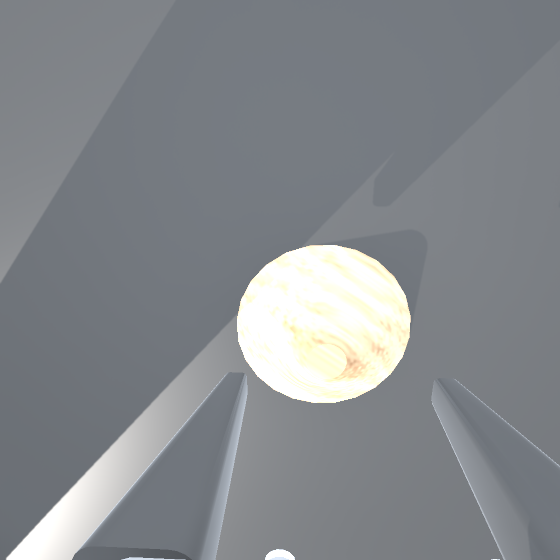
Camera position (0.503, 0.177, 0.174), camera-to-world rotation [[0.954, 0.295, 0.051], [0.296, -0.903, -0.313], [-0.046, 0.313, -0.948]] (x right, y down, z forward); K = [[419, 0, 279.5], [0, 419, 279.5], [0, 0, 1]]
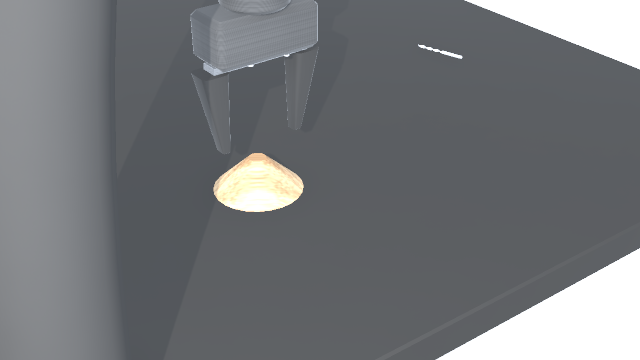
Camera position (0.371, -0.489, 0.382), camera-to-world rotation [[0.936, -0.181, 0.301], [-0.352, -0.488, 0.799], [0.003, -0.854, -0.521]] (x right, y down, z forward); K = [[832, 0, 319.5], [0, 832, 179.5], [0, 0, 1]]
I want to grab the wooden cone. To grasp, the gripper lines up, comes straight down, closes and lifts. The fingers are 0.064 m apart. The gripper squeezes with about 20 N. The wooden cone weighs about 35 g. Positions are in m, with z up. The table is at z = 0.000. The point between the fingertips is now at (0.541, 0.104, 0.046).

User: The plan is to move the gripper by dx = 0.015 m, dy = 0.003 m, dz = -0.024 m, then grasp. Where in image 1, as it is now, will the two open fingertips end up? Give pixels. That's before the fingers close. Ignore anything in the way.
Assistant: (292, 357) and (453, 361)

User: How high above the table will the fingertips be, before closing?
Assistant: 0.023 m

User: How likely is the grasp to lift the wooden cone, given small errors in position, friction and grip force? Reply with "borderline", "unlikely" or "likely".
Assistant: unlikely
